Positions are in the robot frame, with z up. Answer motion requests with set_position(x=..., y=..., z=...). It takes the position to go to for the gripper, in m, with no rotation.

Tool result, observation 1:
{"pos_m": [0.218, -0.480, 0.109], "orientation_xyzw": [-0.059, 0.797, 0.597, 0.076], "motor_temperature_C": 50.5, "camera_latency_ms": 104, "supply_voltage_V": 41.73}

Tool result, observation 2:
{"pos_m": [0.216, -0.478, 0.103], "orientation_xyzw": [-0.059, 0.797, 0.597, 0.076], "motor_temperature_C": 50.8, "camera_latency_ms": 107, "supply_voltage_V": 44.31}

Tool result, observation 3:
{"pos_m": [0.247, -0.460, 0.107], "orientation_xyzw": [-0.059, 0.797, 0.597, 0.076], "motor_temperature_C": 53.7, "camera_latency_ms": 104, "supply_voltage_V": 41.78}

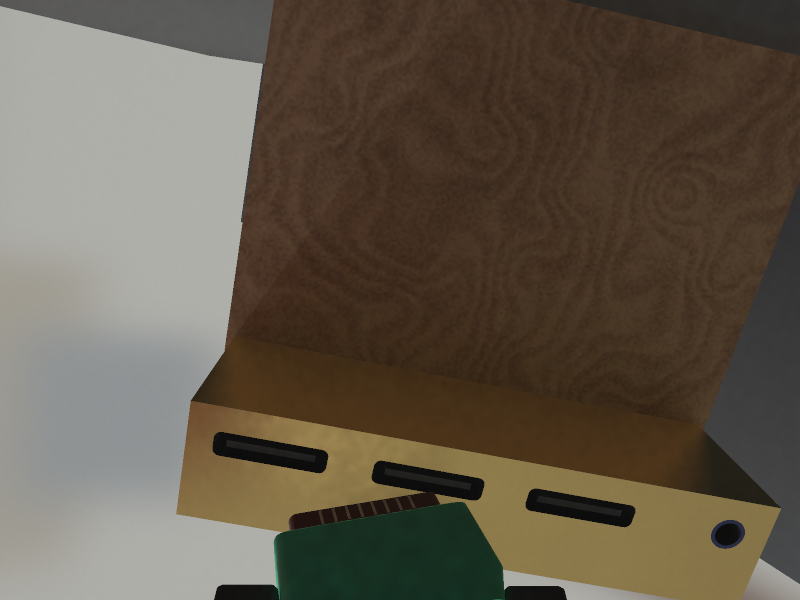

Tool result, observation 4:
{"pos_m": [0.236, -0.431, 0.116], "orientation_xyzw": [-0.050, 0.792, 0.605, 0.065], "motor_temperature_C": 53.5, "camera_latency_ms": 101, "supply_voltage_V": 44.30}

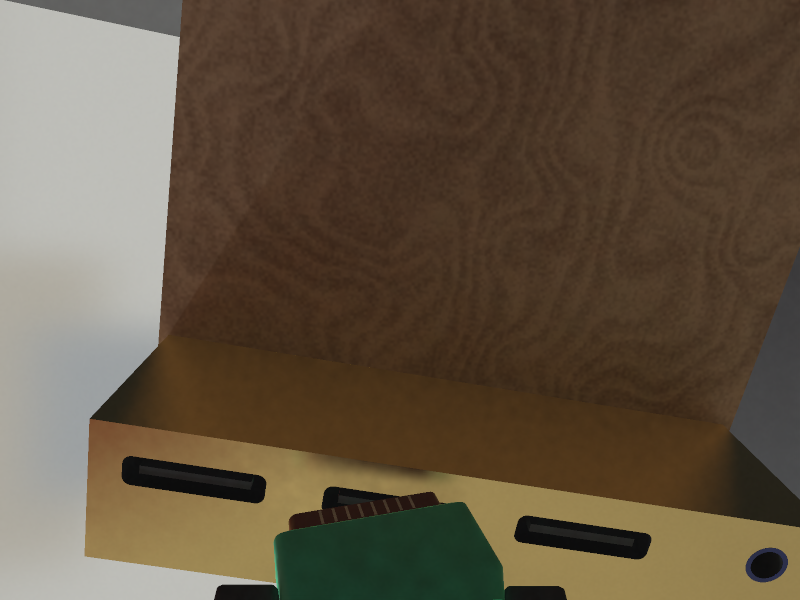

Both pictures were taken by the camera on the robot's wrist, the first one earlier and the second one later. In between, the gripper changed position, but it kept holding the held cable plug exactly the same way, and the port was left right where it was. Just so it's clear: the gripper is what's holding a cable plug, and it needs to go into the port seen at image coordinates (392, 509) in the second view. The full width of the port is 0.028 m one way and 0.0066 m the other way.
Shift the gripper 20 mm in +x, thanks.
set_position(x=0.256, y=-0.431, z=0.116)
